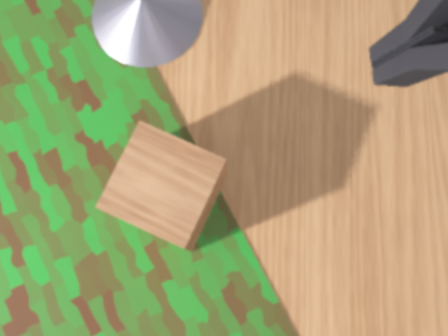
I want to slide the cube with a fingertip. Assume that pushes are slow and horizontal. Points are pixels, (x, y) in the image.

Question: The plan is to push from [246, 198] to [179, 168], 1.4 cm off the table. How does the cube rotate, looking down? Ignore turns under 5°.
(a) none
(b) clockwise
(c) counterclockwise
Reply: c
